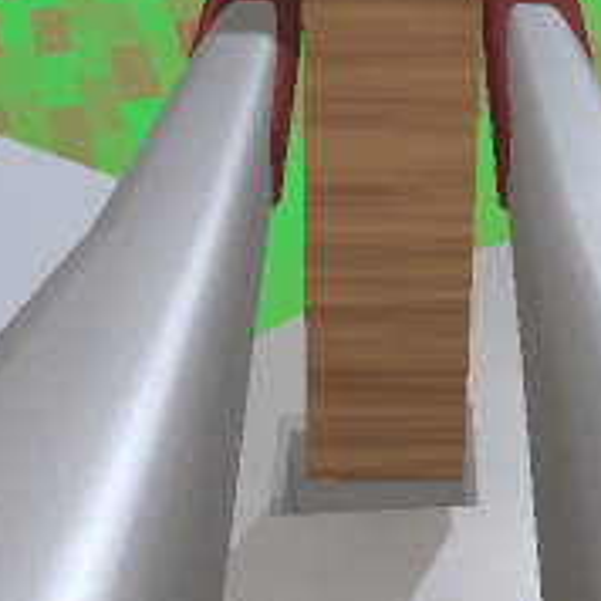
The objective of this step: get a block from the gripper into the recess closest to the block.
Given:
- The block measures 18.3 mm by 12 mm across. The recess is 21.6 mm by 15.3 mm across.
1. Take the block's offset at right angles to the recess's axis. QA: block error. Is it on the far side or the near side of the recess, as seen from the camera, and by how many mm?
Near side, 3.7 mm

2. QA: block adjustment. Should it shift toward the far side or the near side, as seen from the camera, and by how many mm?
Far side, 3.7 mm

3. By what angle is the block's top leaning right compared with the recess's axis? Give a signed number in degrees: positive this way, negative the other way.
3.9

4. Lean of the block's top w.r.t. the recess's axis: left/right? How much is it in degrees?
right, 3.9 degrees

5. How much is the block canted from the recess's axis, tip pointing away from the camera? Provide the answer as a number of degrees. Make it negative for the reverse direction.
0.6

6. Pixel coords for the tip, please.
(385, 450)

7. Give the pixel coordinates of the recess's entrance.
(374, 458)

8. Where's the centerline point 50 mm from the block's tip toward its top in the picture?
(391, 76)

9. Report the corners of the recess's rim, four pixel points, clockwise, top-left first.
(289, 421), (461, 412), (465, 497), (281, 507)

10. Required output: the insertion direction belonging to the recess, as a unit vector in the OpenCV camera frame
[0.04, 0.93, 0.37]

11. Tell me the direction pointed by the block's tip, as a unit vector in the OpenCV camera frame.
[-0.03, 0.93, 0.37]

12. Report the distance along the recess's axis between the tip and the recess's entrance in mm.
4.1 mm

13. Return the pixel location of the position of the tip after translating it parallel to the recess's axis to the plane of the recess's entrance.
(387, 478)

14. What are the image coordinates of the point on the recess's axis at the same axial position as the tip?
(372, 431)
